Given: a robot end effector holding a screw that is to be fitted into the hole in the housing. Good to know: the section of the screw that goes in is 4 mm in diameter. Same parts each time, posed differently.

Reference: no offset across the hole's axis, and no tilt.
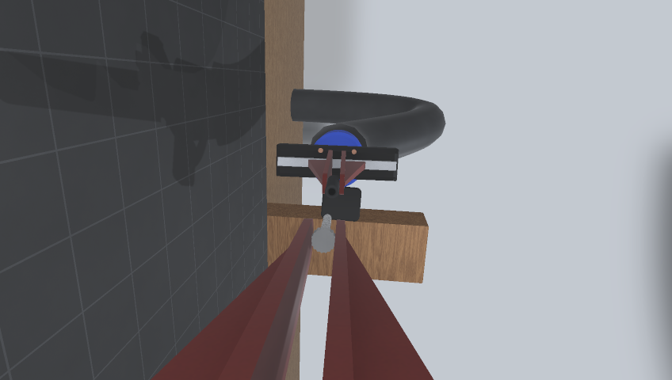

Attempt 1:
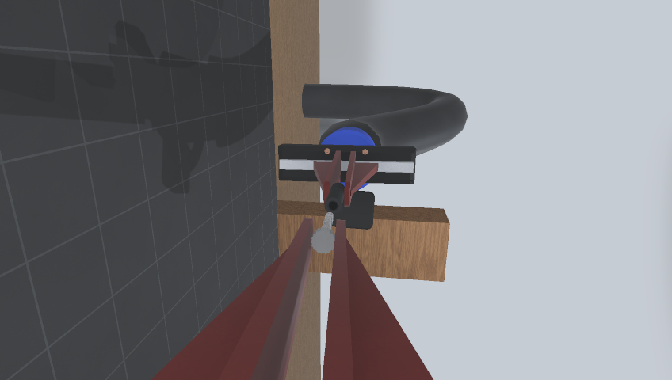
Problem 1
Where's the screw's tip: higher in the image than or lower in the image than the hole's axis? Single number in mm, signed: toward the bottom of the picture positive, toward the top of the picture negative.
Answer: 0

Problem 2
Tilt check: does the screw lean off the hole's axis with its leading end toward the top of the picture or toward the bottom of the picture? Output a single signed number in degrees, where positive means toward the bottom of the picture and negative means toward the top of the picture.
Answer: -2

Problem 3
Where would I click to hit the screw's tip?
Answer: (329, 215)

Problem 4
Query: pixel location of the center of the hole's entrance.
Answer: (333, 206)

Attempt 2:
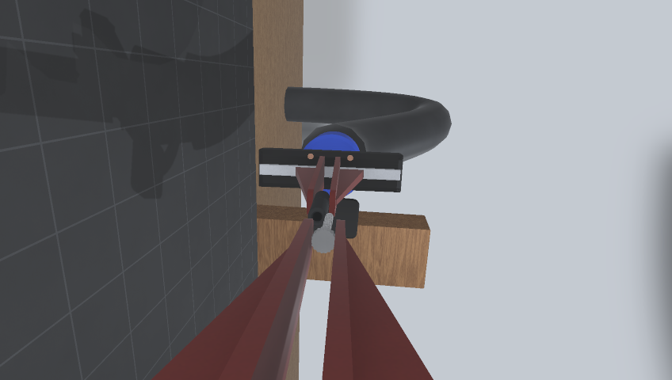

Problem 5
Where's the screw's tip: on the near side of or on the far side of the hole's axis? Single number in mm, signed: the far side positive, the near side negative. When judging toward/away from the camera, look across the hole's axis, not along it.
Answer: -1

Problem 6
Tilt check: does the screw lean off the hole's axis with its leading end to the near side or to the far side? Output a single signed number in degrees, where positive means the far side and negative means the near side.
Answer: -2

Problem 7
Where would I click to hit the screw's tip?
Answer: (329, 216)

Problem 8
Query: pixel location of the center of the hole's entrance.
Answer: (317, 217)

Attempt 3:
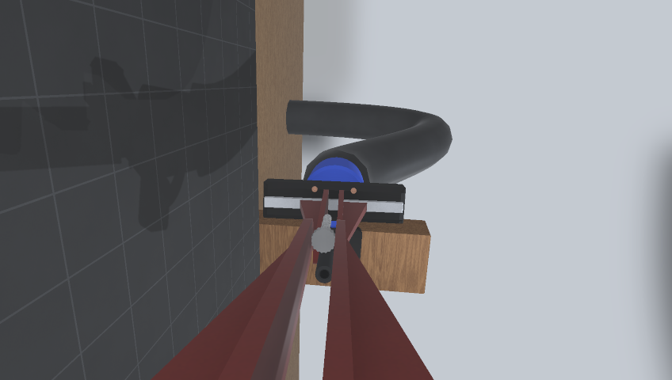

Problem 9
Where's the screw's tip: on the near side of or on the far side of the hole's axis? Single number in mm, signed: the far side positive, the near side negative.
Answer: -28

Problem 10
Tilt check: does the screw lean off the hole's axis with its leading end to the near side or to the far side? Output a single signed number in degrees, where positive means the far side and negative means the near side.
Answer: 0

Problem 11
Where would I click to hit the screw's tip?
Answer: (327, 218)

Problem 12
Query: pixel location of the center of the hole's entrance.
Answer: (324, 274)

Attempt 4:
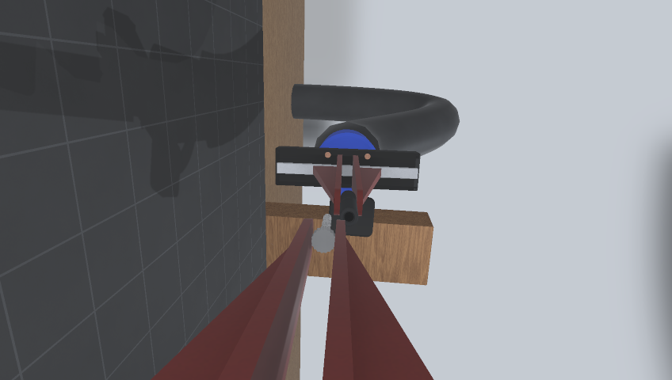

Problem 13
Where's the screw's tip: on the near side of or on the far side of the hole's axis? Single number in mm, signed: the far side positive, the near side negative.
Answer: 1

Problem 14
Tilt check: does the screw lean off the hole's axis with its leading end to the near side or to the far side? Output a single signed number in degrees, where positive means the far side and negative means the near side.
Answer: 0

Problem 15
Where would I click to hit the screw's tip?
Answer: (327, 217)

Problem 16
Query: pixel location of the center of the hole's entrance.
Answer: (348, 217)

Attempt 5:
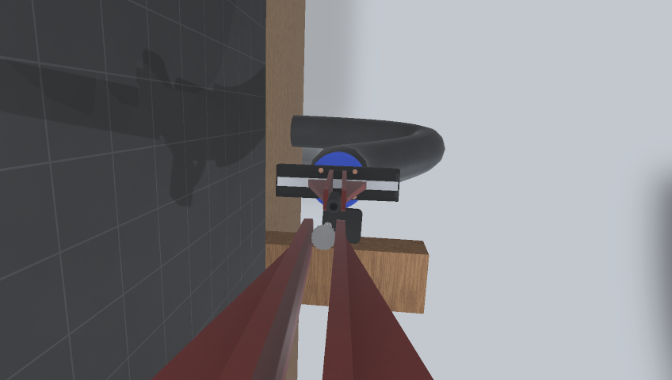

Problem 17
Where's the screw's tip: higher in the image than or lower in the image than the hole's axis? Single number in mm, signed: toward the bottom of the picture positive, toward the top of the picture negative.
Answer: 1

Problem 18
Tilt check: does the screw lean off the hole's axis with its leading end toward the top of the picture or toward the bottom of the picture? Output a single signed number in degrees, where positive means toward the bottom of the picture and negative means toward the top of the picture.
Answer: 4

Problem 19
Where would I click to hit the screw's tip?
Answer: (327, 226)

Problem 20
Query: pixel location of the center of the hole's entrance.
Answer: (333, 206)
